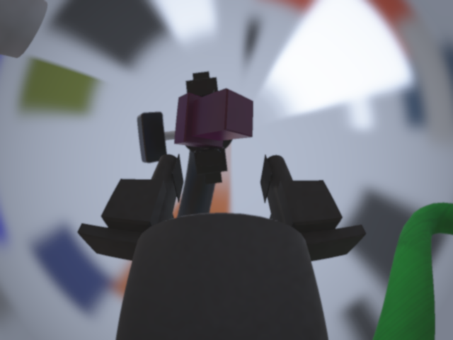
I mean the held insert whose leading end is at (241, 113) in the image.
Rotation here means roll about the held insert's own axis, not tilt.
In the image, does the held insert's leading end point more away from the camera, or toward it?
toward

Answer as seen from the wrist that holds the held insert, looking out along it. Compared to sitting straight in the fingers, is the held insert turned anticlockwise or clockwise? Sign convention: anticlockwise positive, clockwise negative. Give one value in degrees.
13.4
